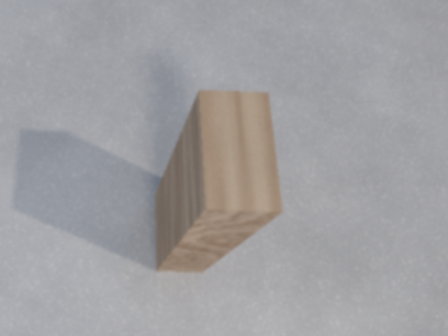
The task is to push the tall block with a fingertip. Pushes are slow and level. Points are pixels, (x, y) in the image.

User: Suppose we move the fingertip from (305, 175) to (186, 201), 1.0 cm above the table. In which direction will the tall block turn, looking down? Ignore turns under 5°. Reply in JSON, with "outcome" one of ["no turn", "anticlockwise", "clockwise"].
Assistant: {"outcome": "anticlockwise"}
